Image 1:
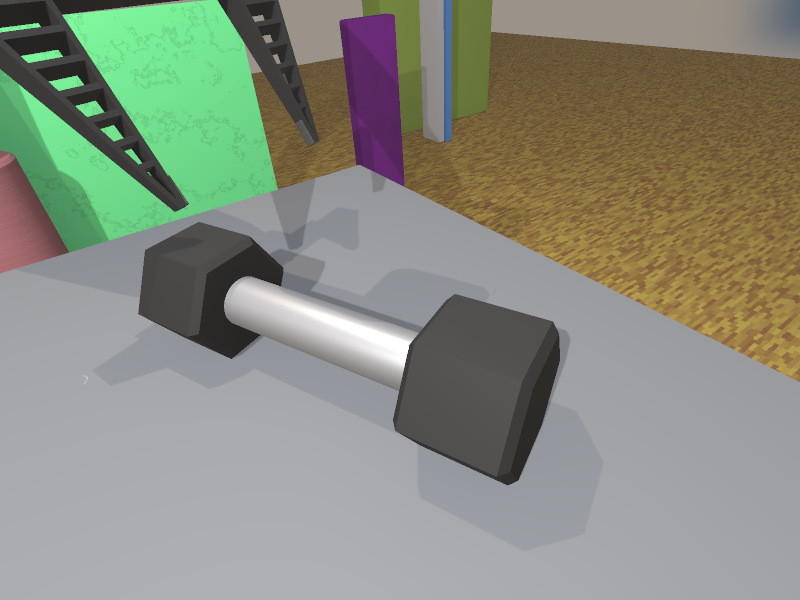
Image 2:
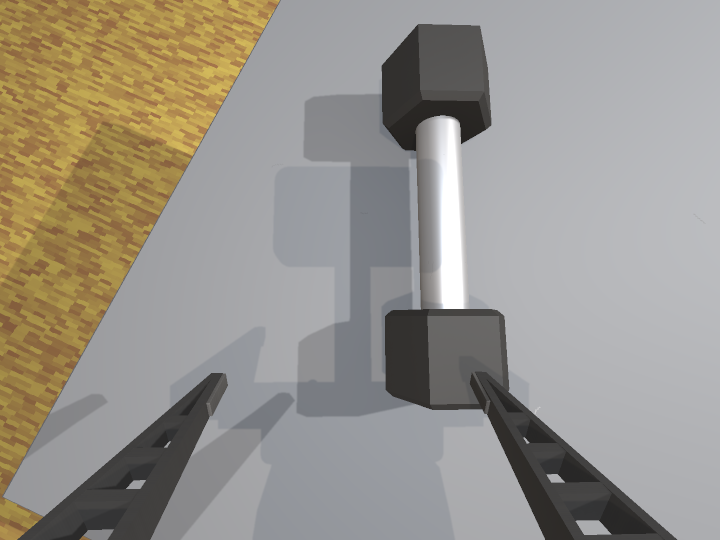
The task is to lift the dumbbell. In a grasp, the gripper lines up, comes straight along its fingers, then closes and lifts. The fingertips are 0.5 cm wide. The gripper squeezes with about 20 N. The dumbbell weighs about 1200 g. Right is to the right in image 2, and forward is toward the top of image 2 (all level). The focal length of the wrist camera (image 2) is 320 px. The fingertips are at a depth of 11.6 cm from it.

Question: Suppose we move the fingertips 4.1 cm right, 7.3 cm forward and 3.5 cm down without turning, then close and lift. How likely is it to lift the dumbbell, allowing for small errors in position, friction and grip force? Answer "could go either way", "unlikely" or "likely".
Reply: unlikely

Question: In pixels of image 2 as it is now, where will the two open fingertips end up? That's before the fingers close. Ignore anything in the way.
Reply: (345, 215) and (517, 217)
